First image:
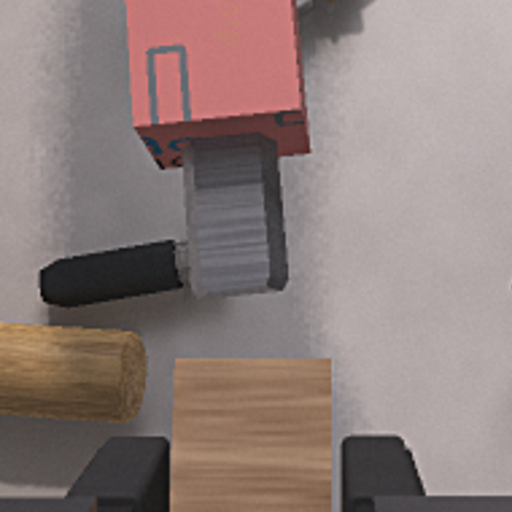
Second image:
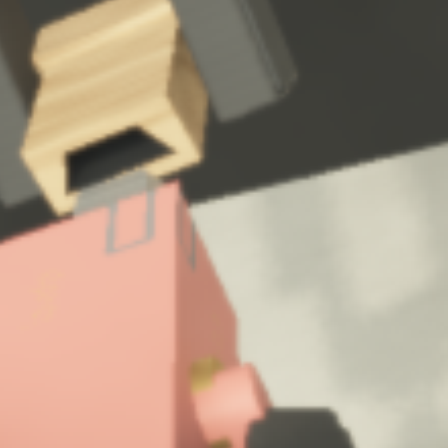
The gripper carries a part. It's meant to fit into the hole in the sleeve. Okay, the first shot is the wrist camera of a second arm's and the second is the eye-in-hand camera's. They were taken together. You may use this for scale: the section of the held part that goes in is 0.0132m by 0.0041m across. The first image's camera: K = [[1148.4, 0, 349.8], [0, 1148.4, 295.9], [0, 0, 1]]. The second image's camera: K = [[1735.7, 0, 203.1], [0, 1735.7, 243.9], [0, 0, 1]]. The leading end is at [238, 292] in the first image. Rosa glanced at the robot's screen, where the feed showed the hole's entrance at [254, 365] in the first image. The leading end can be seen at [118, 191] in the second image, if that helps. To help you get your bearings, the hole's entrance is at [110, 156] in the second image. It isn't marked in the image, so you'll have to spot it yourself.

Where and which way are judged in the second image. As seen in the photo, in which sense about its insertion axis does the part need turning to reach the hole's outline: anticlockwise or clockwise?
anticlockwise
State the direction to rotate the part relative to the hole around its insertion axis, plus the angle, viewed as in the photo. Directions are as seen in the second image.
counterclockwise, 4°
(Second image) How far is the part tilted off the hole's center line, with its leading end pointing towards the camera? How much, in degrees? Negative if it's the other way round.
-5
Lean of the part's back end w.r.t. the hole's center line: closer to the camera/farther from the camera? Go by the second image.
Closer
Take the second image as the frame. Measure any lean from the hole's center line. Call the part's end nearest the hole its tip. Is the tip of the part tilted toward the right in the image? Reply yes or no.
no
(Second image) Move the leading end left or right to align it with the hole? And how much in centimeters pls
0.2 cm left
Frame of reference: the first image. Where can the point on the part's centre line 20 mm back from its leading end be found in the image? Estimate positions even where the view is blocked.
[227, 148]
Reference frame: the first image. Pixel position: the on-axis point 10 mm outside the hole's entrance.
[256, 290]
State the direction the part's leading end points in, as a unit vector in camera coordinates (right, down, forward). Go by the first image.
[0.10, 0.97, -0.21]
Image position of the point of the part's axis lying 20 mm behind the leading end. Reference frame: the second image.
[112, 279]
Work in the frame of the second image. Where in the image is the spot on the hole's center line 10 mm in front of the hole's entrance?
[101, 200]
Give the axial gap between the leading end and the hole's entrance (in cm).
1.0
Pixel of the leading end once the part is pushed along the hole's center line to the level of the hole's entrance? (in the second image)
[126, 149]
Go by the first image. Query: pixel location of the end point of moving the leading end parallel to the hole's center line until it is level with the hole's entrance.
[237, 365]
